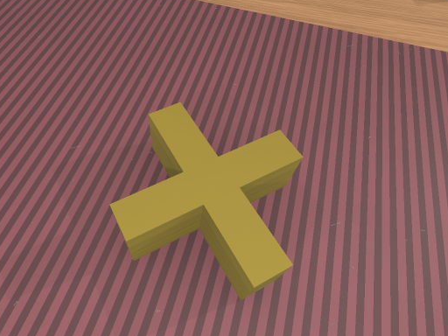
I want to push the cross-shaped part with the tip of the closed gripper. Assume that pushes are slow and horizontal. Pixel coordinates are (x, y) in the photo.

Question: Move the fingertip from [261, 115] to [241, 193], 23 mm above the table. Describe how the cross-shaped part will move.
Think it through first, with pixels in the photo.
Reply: In the photo, it goes mostly down.
The center of mass is at [208, 193]. Projected to the push's height, it's at [209, 186].
The push's line passes right of the center of mass.
Pushing down, right of the center of mass, turns it clockwise.
Answer: It slides, and turns clockwise by about 30° (seen from above).
